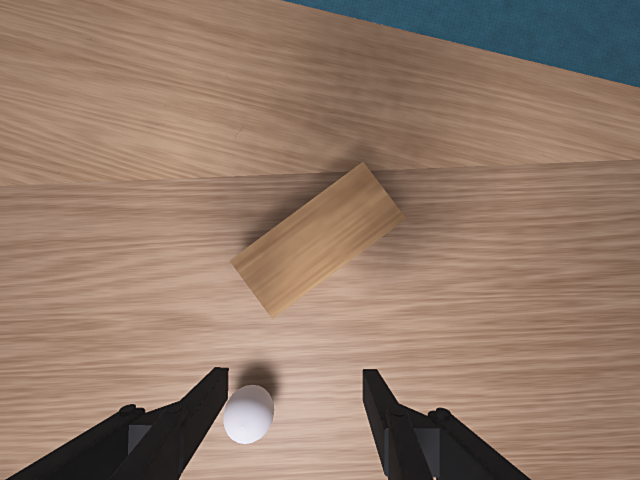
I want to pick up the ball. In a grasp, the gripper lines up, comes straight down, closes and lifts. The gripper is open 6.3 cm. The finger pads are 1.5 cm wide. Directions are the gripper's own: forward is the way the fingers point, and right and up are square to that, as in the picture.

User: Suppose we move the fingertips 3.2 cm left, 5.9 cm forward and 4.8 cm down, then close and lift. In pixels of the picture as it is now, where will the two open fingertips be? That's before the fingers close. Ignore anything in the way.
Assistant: (208, 412) and (300, 413)

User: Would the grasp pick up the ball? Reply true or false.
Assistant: true

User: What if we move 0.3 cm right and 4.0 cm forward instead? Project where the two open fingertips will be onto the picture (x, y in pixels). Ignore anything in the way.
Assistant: (254, 351) and (356, 352)

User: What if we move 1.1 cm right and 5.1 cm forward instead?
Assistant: (271, 345) and (366, 346)
